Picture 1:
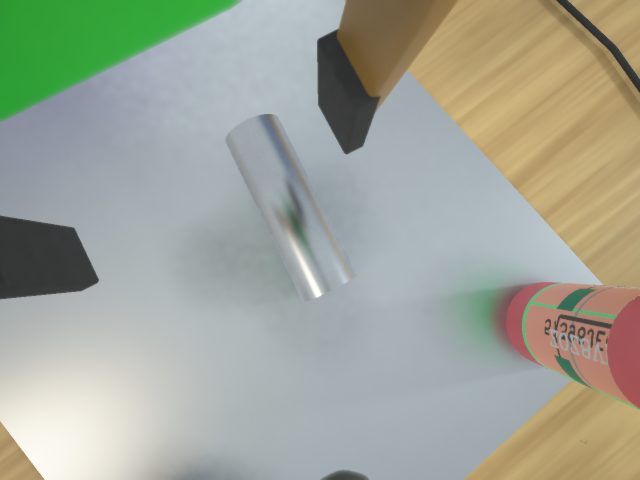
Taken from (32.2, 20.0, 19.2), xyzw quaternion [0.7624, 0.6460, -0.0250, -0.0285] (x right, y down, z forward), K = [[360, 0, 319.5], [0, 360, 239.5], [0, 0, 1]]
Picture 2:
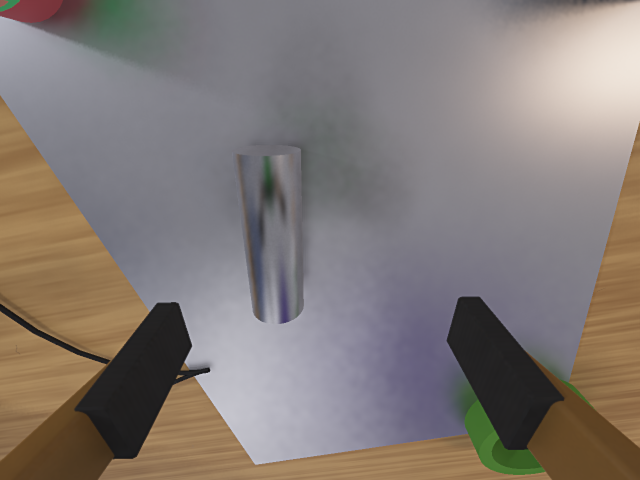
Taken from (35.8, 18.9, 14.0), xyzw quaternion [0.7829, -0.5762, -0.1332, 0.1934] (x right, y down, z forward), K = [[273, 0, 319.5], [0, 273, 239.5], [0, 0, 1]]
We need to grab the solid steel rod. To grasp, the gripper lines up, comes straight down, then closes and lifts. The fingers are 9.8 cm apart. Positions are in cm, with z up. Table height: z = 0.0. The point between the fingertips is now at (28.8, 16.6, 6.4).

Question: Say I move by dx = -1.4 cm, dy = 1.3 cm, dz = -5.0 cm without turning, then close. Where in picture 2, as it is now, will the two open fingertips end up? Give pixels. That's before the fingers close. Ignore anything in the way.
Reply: (198, 271) and (377, 267)

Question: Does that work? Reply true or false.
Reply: true

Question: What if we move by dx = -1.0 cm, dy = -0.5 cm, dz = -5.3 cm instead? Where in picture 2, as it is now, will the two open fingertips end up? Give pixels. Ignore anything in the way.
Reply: (234, 270) and (408, 267)

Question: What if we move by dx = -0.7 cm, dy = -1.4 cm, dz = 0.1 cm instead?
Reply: (222, 346) and (475, 341)
